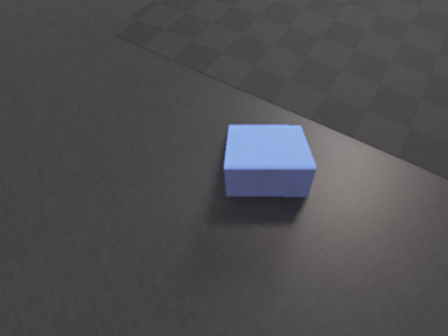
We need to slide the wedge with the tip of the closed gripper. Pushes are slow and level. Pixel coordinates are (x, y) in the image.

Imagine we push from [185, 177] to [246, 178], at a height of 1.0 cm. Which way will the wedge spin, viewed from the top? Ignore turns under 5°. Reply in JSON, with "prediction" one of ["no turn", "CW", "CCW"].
{"prediction": "CCW"}
